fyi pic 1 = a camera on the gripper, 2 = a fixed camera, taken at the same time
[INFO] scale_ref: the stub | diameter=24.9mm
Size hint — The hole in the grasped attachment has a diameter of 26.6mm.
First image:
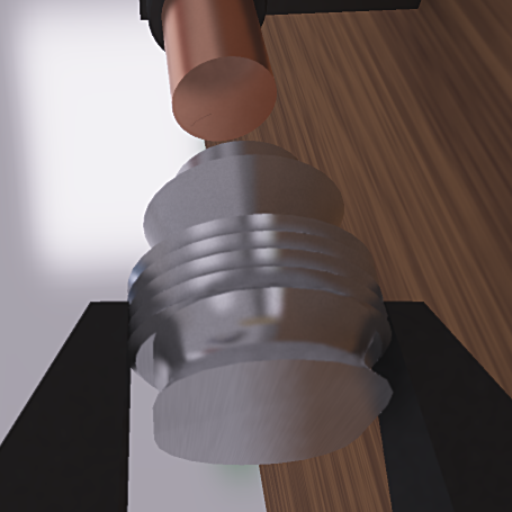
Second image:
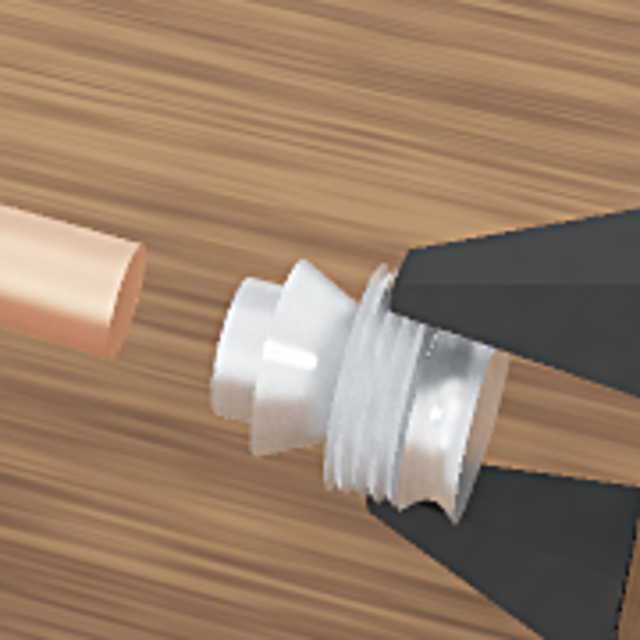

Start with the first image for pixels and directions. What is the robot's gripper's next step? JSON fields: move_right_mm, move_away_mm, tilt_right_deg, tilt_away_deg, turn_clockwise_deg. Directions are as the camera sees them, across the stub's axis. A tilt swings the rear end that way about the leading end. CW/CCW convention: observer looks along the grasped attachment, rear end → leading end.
{"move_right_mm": 0.5, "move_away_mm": -3.6, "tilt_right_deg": 4, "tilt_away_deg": 0, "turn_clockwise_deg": 0}
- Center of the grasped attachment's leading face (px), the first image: (238, 188)
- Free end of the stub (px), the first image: (224, 101)
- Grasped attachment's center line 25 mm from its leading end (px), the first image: (248, 285)
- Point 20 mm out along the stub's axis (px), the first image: (235, 163)
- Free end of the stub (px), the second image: (126, 301)
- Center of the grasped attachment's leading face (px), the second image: (232, 345)
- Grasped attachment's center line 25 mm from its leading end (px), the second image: (351, 375)
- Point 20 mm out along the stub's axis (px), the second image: (218, 328)
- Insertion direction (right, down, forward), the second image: [-0.93, -0.26, 0.27]
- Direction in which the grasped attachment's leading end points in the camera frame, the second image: [-0.92, -0.22, 0.32]
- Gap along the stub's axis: 24.0 mm
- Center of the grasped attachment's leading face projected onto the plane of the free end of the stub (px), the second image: (121, 313)
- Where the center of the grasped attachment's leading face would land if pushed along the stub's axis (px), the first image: (224, 113)
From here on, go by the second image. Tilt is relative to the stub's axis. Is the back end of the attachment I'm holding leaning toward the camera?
Yes.
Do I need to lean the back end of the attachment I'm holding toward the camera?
No.
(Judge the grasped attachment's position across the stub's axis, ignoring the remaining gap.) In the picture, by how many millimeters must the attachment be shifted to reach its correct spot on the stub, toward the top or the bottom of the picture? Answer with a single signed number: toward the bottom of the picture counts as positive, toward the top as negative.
-2.6 mm
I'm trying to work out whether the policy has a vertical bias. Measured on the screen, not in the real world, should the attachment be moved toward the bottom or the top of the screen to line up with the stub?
Top
